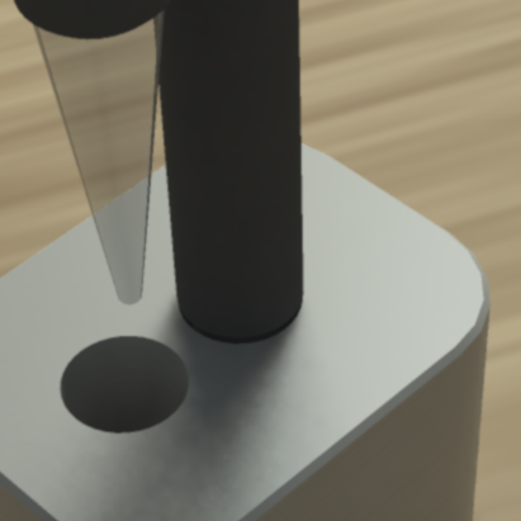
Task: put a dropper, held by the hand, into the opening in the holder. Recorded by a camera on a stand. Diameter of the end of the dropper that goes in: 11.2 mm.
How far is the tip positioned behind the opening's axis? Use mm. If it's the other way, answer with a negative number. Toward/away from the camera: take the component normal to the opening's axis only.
-4.1
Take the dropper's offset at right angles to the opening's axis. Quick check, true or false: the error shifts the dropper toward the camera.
True
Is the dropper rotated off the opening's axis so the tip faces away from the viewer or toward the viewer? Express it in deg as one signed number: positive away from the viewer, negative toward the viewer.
+0.8
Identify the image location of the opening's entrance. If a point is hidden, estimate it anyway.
x=124, y=383
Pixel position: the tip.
x=130, y=295
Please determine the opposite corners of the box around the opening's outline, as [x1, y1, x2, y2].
[60, 336, 188, 432]
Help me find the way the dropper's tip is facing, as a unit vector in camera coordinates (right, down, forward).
[0.08, 0.66, 0.75]
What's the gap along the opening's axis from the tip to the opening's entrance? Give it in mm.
16.8 mm
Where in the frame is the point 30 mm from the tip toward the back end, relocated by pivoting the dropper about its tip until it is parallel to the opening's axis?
x=102, y=43
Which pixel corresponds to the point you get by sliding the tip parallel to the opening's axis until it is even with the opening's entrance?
x=142, y=412
